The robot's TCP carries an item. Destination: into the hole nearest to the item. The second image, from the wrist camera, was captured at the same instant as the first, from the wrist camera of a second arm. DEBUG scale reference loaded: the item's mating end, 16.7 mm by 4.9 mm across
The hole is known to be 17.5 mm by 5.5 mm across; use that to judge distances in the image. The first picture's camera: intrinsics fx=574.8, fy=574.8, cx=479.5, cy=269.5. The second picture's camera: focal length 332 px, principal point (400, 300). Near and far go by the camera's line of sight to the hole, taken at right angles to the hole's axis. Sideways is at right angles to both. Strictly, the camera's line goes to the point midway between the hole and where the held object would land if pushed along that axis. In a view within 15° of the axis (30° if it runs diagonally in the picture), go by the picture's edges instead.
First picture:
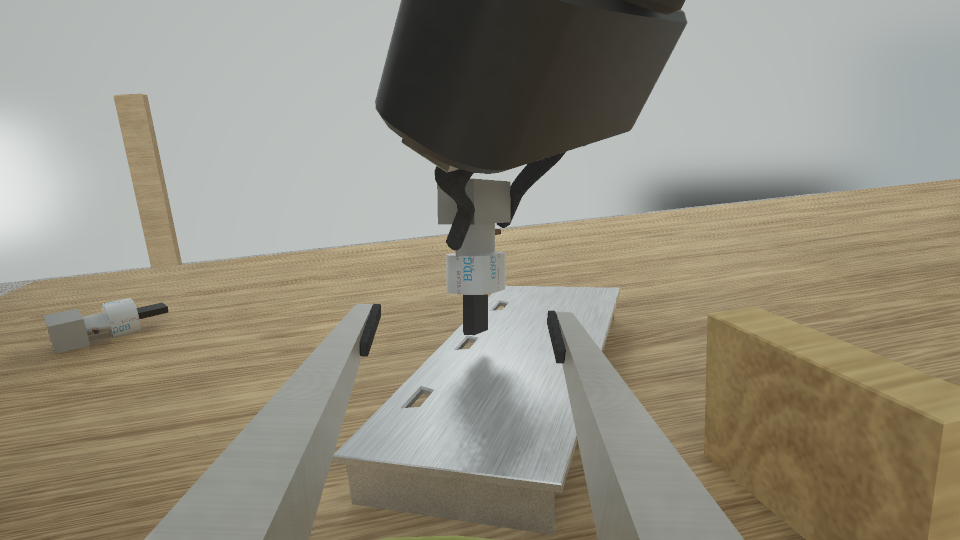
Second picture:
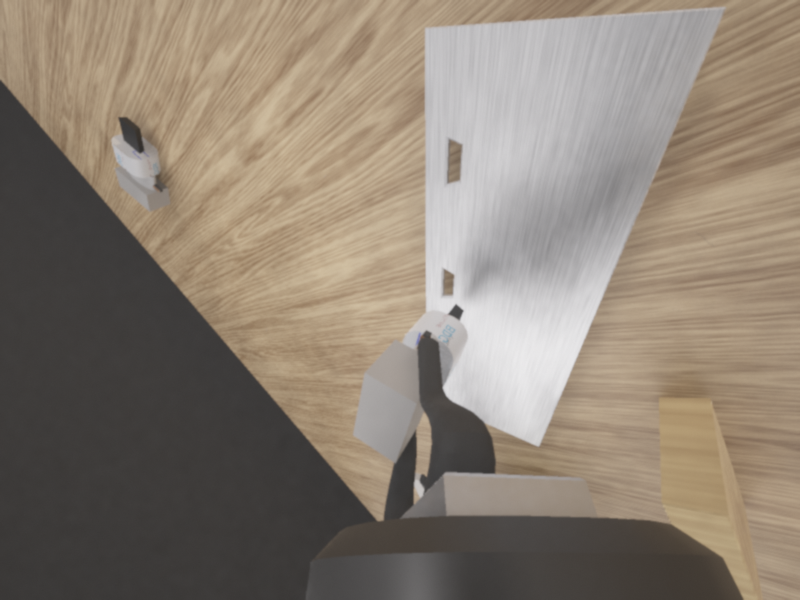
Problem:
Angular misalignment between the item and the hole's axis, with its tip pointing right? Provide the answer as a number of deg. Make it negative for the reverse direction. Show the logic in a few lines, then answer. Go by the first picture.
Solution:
Tip at (476, 332)
50 mm back along its center line: (475, 224)
If it were straight, that would be at (468, 226)
The difference has a component of 7.6 px right
At about 2.21 px/mm, that's 7.6 / 2.21 = 3.4 mm
Its rear end leans asin(3.4 / 50) = 4° that way, so its tip points left
Answer: -4
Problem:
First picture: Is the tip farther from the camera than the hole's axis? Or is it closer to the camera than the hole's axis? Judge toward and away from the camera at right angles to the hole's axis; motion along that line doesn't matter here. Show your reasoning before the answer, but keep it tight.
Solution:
The first picture: tip at (476, 332), hole at (467, 342)
The second picture: tip at (456, 318), hole at (447, 285)
Let g be the gap along the axis, d the offset away from the first picture's camera, and s the offset to the right in the first picture
s ≈ 5.0 mm
In the first picture it looks 4.5 mm out along the axis: 0.93 g + 0.36 d = 4.5
In the second picture it looks 10.6 mm out along the axis: 0.66 g - 0.51 d - 0.55 s = 10.6
Solving: g = 10.0 mm, d = -13.3 mm
Answer: closer
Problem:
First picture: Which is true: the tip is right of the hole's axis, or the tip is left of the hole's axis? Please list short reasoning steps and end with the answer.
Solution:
Tip at (476, 332), hole at (467, 342)
Gap along the axis ≈ 10.0 mm
Pushed straight in, it lands at (478, 352)
Its miss has a component of 10.4 px right
Scale that way ≈ 2.07 px/mm
Offset = 10.4 / 2.07 = 5.0 mm
Answer: right
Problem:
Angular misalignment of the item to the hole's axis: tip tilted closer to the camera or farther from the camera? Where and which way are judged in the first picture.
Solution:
closer
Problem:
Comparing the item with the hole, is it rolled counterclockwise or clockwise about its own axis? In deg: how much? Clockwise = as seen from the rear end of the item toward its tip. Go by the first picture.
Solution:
clockwise, 11 deg
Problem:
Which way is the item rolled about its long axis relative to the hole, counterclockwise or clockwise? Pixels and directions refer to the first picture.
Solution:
clockwise
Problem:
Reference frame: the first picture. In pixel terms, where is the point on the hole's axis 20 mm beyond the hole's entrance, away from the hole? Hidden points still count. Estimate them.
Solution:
(464, 304)
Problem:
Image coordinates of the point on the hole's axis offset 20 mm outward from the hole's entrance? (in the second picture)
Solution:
(430, 308)
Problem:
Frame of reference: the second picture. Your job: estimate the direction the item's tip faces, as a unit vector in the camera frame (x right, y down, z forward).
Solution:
[0.48, -0.45, 0.75]
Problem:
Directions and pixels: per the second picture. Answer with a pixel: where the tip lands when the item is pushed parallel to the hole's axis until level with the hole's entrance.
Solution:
(463, 306)
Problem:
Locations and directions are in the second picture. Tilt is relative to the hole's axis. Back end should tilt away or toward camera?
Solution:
away
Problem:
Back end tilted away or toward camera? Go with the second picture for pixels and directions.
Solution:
toward
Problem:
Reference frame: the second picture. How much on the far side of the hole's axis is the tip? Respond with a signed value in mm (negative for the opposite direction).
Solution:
6.0
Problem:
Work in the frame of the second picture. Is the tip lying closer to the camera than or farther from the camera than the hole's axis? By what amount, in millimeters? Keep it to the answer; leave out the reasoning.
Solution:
farther, 6.0 mm
